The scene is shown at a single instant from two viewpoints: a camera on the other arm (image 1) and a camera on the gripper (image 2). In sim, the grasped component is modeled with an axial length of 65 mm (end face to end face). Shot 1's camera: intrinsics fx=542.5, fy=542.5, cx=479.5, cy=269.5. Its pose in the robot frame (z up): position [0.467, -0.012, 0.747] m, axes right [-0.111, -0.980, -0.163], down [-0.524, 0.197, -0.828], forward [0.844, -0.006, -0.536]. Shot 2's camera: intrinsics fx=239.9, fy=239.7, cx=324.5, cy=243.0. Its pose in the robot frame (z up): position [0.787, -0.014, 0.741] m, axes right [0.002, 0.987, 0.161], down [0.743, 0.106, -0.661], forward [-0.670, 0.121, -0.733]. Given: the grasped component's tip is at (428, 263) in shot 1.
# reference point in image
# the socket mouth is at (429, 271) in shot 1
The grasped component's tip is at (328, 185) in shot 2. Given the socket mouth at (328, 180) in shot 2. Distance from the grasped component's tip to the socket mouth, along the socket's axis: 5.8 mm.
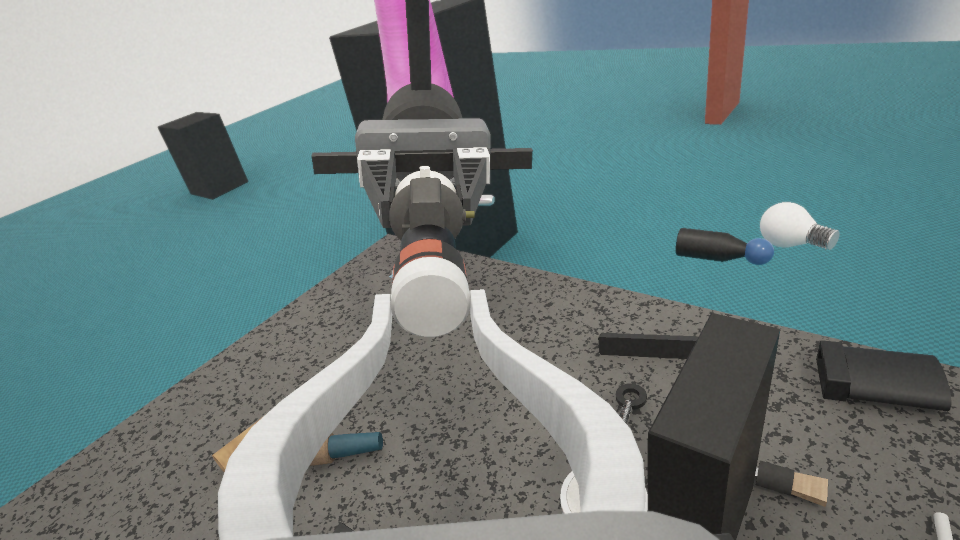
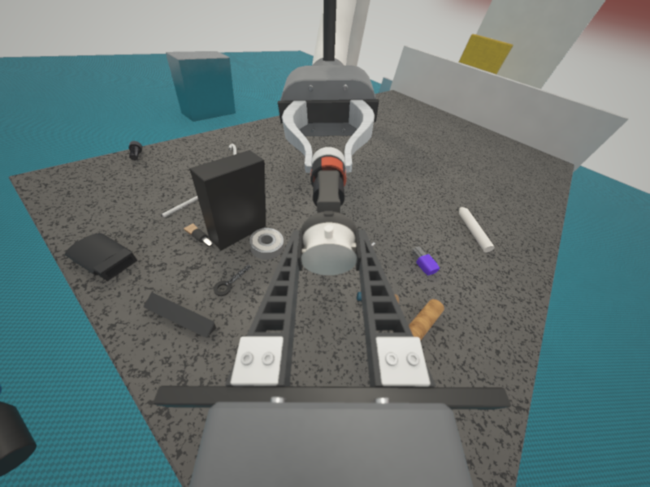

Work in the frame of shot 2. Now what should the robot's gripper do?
It's lined up and straight, so guide it straight in.
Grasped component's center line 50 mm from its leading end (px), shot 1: (426, 212)
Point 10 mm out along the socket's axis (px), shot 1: (429, 259)
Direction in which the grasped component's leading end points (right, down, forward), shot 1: [0.10, 0.47, -0.87]
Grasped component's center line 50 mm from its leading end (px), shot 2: (328, 239)
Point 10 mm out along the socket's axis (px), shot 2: (328, 189)
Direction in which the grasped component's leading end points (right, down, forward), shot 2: [0.01, -0.78, 0.63]
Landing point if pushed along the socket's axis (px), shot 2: (328, 180)
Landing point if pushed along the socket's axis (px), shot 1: (429, 271)
